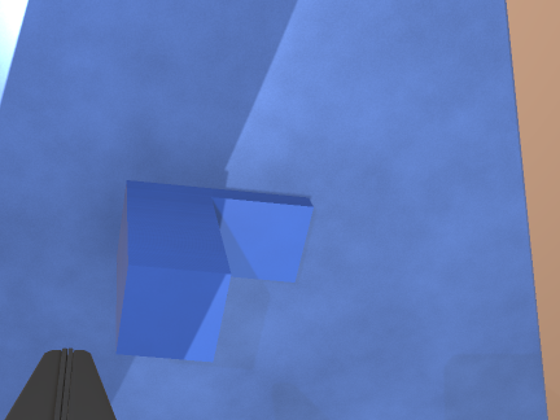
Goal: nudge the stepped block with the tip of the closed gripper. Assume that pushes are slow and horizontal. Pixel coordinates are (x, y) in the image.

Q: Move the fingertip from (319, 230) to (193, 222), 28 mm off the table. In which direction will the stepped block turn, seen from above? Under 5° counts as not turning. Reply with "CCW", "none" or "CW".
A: CCW
